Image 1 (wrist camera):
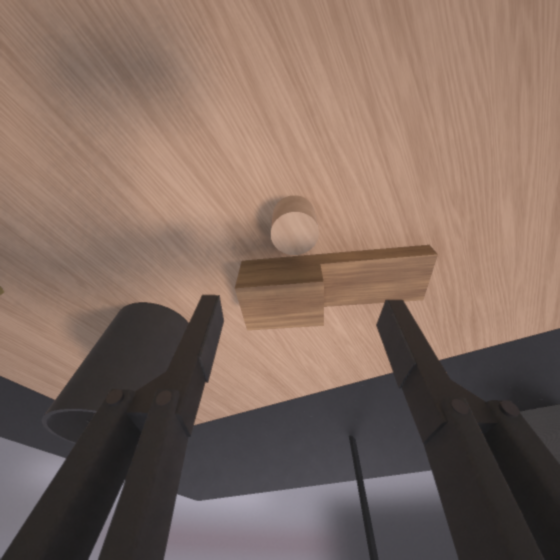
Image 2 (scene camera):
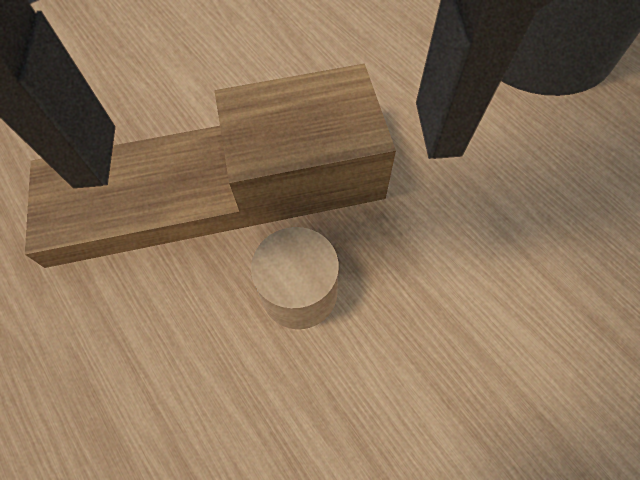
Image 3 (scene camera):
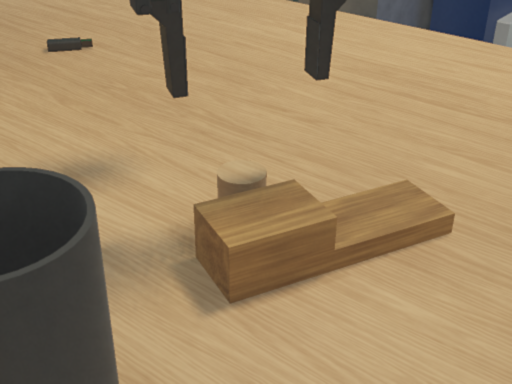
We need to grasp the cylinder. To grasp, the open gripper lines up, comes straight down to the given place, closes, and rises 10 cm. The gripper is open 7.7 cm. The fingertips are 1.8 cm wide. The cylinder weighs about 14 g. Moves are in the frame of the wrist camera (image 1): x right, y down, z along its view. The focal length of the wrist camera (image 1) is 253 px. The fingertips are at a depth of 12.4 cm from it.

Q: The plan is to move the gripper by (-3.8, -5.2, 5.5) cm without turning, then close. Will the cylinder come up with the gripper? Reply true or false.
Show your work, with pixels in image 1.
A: Open fingertips: (186, 226) and (295, 228)
Their height above the table: 1.6 cm
Way in: a finger hits the cylinder at (297, 225).
Answer: false
